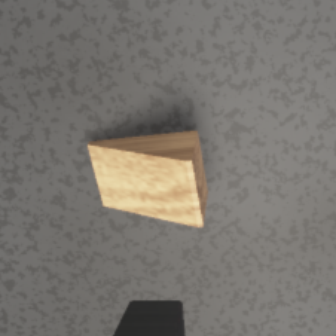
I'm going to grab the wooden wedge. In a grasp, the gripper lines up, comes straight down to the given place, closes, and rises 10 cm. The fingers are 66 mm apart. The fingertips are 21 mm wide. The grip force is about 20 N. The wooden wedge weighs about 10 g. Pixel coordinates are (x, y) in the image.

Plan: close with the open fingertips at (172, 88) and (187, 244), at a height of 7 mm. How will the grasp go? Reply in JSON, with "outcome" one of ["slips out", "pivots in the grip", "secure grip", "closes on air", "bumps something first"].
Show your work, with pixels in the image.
Way in: clear.
The fingers overlap it by 19 mm from their tips.
Width at the pads: 27 mm
Once gripped, the pads press on it head-on.
Weight: about 10 g
Center of mass: (160, 176), 9 mm horizontally from the middle of where it's gripped
The pads can hold that.
Answer: {"outcome": "secure grip"}
